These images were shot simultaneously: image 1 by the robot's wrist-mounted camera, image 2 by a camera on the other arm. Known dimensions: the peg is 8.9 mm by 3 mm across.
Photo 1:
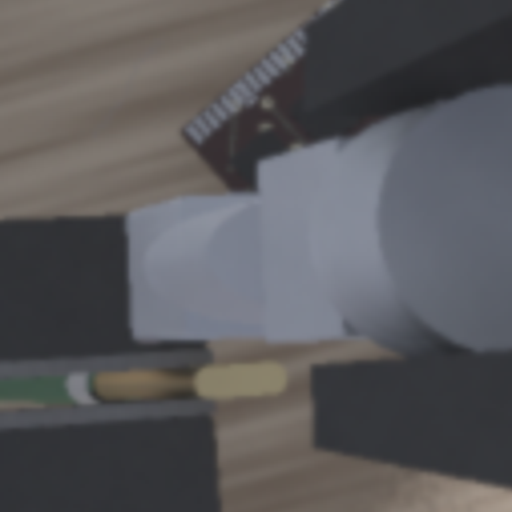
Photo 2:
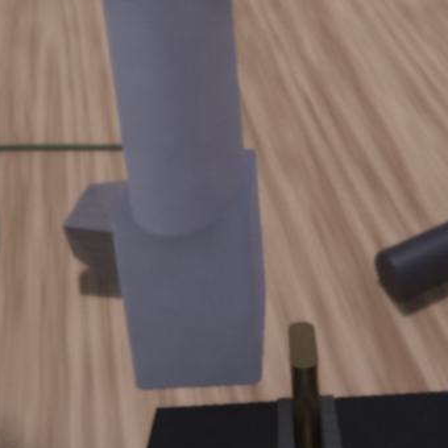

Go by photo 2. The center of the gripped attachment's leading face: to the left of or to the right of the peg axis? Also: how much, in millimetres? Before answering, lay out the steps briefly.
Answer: Leading end at (207, 336), peg at (302, 343)
Gap along the axis ≈ 2.7 mm
Pushed straight on, it lands at (209, 358)
Its miss has a component of 93.8 px to the left
Scale that way ≈ 9.56 px/mm
Offset = 93.8 / 9.56 = 9.8 mm
Final answer: 9.8 mm left
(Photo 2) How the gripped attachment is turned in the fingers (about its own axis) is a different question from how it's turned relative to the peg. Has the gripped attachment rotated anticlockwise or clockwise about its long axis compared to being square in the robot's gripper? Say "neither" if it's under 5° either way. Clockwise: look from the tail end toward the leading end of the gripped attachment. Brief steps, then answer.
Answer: Across its leading end, its midline runs from (150, 339) to (264, 333)
Square in the fingers, that would run from (150, 338) to (264, 334)
So it's rolled about 1° anticlockwise
Final answer: neither
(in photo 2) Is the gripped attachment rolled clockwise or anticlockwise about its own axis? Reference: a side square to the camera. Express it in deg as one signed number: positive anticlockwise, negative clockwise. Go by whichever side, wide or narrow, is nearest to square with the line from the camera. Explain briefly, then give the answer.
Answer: Across its leading end, its midline runs from (150, 339) to (264, 333)
Square to the camera, that would run from (149, 344) to (264, 329)
So it's rolled about 9° clockwise
Final answer: -9
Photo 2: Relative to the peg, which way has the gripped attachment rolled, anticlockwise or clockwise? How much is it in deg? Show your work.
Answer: Across its leading end, its midline runs from (150, 339) to (264, 333)
Matched to the peg, that would run from (150, 340) to (264, 332)
So it's rolled about 2° clockwise
Final answer: 2° clockwise
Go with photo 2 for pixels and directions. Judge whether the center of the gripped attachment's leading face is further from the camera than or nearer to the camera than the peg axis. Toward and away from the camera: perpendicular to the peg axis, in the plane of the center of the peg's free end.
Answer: Nearer
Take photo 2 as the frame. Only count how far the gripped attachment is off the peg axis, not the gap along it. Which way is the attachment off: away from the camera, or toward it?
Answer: toward
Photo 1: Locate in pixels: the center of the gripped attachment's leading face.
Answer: (223, 274)
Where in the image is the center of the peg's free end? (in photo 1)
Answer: (241, 380)
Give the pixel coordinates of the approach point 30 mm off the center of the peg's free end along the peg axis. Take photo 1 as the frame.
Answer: (353, 378)
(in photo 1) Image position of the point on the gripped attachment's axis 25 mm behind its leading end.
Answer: (314, 258)
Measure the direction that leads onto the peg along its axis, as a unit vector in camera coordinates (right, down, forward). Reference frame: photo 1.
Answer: [-0.35, -0.03, 0.94]
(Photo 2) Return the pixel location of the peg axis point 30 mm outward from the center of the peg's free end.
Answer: (290, 63)
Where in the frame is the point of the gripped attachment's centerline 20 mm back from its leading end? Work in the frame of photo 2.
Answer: (187, 151)
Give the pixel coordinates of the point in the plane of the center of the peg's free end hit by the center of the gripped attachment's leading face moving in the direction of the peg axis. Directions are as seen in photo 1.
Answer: (215, 275)
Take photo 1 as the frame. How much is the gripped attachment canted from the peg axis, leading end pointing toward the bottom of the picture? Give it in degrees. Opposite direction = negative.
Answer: 1
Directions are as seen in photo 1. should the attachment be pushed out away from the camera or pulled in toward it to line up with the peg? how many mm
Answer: pushed out away from the camera, 1.6 mm
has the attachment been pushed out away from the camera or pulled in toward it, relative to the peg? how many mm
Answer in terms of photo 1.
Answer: pulled in toward the camera, 1.6 mm
